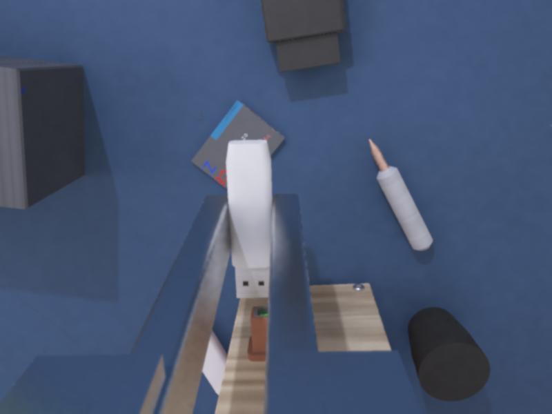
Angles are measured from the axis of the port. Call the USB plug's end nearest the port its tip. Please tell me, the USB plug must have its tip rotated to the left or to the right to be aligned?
To the right.

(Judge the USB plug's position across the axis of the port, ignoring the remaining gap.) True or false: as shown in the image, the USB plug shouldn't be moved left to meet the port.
True

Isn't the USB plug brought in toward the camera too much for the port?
No

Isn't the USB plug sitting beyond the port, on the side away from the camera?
Yes
